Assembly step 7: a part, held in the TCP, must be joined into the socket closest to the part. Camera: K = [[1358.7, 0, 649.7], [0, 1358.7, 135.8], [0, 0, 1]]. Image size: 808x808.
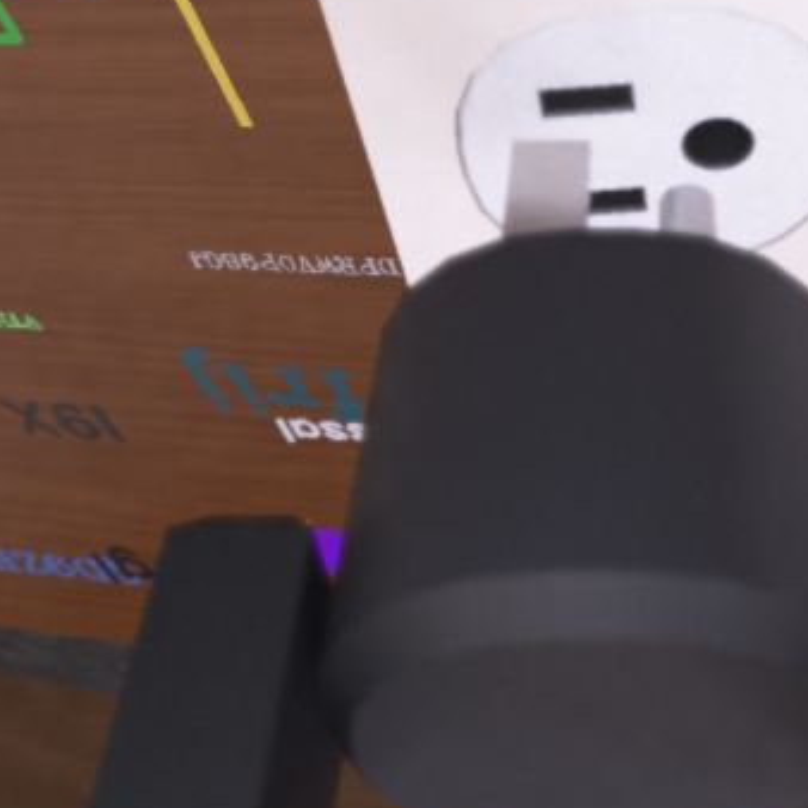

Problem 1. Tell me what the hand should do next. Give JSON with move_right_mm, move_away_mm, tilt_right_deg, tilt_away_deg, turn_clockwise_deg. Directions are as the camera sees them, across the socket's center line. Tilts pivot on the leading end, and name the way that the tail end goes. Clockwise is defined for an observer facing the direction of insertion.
{"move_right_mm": 3.2, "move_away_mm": 1.8, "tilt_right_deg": 1, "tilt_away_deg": 2, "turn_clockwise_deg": -5}
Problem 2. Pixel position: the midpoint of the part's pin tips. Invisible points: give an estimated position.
(616, 200)
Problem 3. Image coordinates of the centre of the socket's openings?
(652, 149)
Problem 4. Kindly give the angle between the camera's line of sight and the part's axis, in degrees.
44 degrees
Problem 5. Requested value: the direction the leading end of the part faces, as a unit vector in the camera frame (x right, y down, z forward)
[0.00, -0.66, 0.75]
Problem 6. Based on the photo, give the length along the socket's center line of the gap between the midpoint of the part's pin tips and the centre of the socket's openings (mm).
7.8 mm
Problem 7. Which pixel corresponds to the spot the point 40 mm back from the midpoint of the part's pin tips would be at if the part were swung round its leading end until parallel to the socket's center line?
(621, 661)
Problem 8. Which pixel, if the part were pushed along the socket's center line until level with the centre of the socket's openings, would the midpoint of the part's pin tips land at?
(616, 135)
